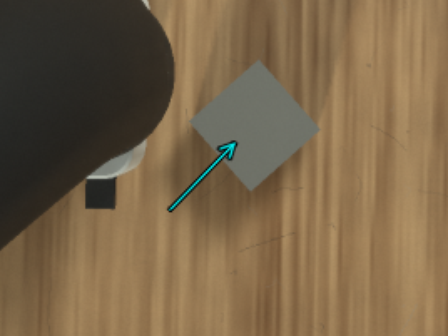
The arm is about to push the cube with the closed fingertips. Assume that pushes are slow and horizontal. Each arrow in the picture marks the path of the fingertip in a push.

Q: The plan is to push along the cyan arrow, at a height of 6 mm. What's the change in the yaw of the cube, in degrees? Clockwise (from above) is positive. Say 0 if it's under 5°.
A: 0
